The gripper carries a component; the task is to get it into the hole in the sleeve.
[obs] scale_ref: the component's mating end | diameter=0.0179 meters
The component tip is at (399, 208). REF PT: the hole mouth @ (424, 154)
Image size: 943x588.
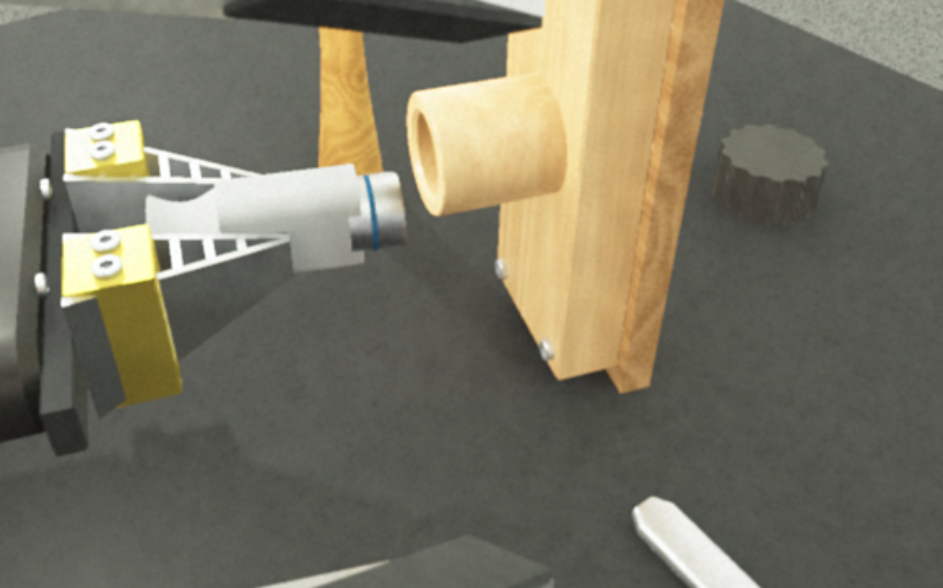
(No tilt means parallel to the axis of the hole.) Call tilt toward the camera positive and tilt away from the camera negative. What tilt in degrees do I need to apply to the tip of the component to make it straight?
-4°
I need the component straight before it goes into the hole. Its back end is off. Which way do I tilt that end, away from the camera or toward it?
Toward the camera.
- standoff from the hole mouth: 3.9 mm
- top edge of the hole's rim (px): (416, 112)
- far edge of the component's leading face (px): (394, 208)
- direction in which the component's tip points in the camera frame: [0.98, -0.13, 0.17]
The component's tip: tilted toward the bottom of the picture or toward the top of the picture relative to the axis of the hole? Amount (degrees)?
down, 3°
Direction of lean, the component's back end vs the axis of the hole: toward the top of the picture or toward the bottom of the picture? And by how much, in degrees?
up, 3°
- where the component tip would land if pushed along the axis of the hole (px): (415, 205)
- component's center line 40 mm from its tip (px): (227, 231)
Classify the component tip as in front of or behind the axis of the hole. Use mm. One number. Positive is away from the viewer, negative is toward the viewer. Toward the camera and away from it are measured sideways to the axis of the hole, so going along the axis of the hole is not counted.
18.6
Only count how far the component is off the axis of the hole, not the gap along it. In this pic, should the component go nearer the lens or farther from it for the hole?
Nearer
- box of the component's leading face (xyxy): [392, 173, 405, 244]
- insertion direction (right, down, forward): [0.95, -0.18, 0.24]
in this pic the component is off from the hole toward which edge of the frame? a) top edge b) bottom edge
b
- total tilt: 5°
